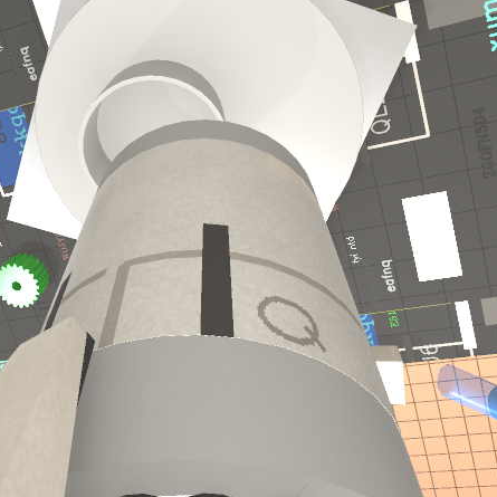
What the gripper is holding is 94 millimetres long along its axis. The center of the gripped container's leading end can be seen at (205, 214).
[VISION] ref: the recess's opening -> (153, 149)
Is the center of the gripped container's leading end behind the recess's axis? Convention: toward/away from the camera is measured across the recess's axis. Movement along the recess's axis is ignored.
No
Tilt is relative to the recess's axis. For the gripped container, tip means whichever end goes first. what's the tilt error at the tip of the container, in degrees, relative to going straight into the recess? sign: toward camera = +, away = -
+8°
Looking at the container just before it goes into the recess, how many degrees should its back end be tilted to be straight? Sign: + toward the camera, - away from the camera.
+8°
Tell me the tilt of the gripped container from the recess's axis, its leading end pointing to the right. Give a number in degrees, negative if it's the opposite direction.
1
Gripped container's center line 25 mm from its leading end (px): (204, 280)
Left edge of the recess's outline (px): (83, 142)
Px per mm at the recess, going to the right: 2.2
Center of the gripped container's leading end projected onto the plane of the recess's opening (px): (201, 126)
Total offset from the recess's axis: 24.6 mm
